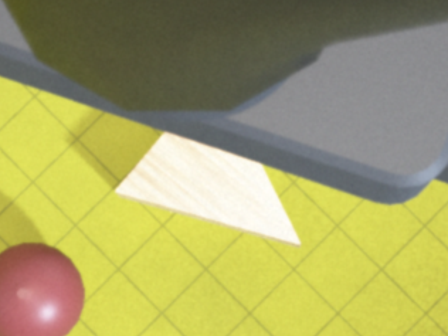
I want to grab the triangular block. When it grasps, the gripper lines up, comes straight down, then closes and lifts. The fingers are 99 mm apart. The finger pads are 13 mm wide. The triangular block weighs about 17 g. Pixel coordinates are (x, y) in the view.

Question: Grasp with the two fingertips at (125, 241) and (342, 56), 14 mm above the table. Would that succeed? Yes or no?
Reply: Yes
